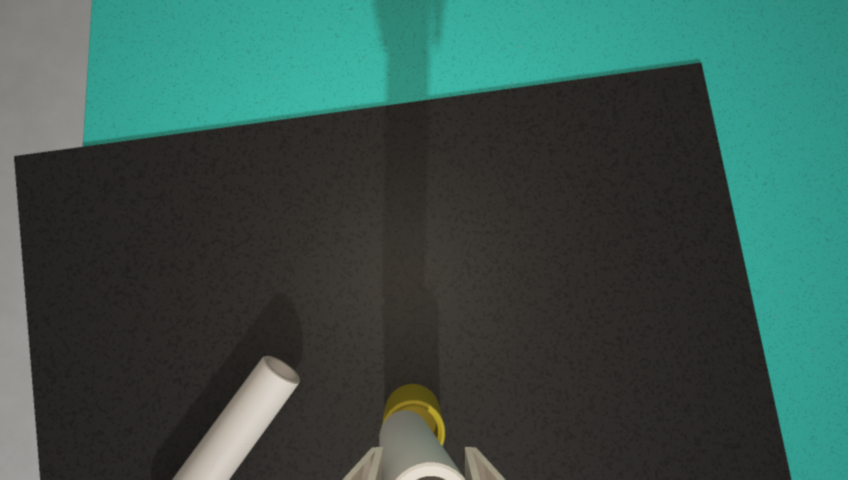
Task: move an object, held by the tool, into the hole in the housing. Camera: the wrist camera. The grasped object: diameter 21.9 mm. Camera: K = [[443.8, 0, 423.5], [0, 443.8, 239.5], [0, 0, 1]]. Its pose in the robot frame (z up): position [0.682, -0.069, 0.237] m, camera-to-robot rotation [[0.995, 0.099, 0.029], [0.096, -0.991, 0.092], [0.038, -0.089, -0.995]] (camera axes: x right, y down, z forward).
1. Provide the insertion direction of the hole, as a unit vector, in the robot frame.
[0.00, 0.00, -1.00]
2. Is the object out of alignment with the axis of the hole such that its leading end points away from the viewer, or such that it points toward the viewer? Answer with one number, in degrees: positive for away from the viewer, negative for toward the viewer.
9
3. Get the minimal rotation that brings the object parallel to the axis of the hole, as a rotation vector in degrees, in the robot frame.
[9, -3, 0]
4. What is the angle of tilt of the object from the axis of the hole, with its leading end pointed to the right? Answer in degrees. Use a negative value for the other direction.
-4
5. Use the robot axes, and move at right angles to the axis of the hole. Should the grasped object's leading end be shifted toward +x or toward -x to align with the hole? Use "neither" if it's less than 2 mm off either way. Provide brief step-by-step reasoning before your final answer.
Move to the right ≈ 3.8 mm, along [0.99, 0.11, 0.00]
Move away from the viewer ≈ 0.2 mm, along [0.11, -0.99, 0.00]
x: 3.8 × 0.99 + 0.2 × 0.11 = 3.8 mm
Answer: +x
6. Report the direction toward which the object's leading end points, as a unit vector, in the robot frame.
[-0.05, -0.16, -0.99]
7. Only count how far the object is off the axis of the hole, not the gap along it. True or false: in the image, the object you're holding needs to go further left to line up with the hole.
False
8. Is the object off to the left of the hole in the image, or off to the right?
It's off to the left.
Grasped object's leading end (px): x=404, y=436
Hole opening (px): x=413, y=433
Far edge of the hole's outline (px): x=413, y=459
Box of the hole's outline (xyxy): [387, 407, 438, 459]
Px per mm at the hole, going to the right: 2.2
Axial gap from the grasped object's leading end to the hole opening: 4.7 mm
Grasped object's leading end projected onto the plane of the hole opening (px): x=404, y=433
